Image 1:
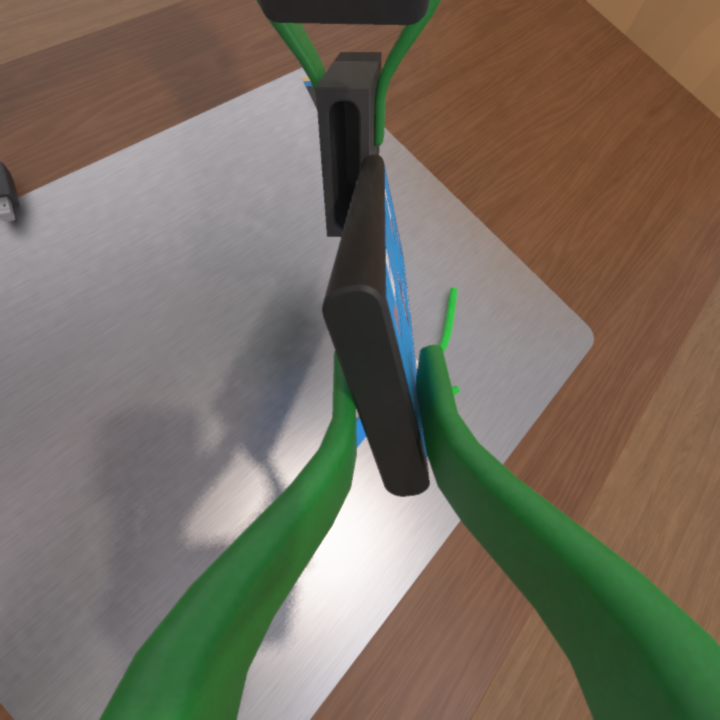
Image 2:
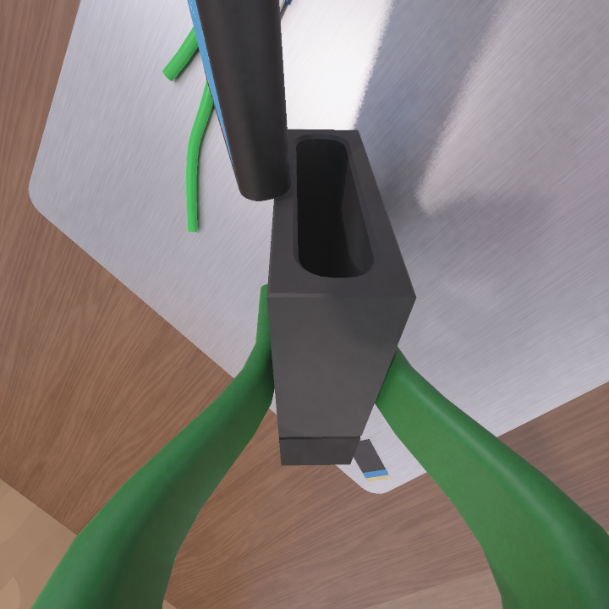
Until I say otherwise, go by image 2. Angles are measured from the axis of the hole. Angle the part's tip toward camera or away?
toward

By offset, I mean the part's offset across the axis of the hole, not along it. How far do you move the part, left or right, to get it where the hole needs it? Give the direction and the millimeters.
17 mm right

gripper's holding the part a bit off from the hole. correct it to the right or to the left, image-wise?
to the right

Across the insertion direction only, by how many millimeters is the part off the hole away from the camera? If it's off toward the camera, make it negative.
+16 mm

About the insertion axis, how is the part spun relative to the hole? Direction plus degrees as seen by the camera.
CCW 15°

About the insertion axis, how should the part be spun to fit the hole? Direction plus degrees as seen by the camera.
CW 15°

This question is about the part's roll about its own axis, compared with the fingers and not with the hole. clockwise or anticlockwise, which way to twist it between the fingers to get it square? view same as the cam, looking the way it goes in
clockwise

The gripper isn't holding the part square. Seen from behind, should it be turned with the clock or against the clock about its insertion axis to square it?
It should be turned with the clock.

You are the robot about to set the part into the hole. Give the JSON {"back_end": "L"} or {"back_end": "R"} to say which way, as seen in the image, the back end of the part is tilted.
{"back_end": "L"}
